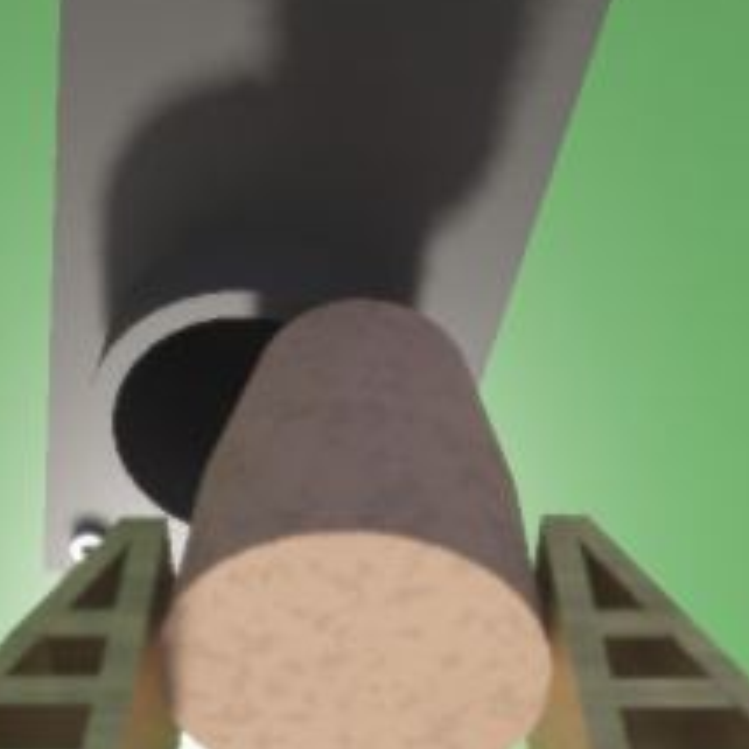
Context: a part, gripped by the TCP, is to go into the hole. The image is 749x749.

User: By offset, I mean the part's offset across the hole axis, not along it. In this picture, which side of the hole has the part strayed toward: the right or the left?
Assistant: It has strayed toward the right.
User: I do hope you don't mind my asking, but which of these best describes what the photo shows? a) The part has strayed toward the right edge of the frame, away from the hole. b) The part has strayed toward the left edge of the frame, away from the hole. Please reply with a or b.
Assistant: a
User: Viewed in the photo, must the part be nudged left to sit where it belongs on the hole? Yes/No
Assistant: Yes
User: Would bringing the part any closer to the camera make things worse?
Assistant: Yes
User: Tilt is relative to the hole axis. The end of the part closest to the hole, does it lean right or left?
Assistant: It leans right.
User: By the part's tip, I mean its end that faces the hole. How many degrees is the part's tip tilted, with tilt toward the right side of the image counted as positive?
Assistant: 2°
